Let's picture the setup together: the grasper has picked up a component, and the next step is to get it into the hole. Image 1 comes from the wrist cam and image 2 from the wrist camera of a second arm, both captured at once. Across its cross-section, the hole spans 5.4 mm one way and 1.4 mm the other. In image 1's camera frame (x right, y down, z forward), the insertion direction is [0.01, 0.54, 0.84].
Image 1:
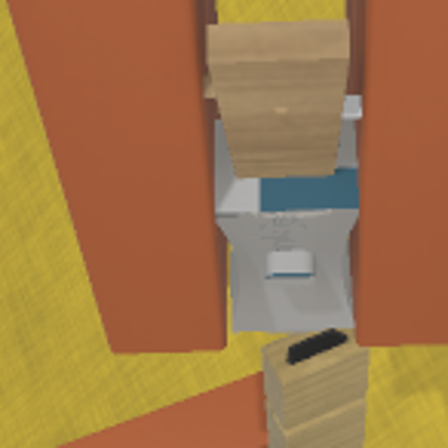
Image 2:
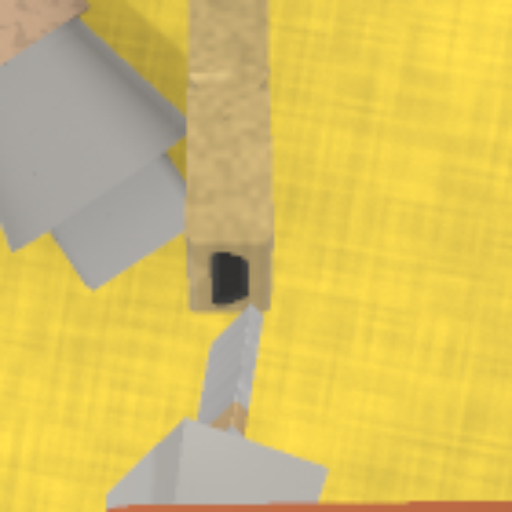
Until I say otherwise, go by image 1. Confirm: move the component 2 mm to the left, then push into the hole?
No. That move goes the wrong way. Swing the component's back end 10 degrees further from the camera, pivoting on its tip. Roll it 24 degrees anticlockwise, as seen from its back end. Move the component 2 mm to the right. Then guide it straight in.
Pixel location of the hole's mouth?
[315, 345]
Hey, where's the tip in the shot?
[294, 327]
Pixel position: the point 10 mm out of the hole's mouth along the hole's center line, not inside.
[314, 279]
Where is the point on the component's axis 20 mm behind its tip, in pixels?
[288, 217]
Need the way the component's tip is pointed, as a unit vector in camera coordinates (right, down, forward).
[0.02, 0.38, 0.92]
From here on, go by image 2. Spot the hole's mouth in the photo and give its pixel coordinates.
[229, 279]
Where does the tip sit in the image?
[239, 327]
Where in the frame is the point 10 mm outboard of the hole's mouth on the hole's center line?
[230, 475]
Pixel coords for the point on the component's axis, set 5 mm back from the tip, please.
[223, 423]
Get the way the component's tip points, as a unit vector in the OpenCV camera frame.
[0.15, -0.70, 0.69]
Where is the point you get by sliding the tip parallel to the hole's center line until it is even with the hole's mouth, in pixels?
[238, 263]
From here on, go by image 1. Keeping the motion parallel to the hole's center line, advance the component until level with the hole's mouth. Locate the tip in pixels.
[295, 348]
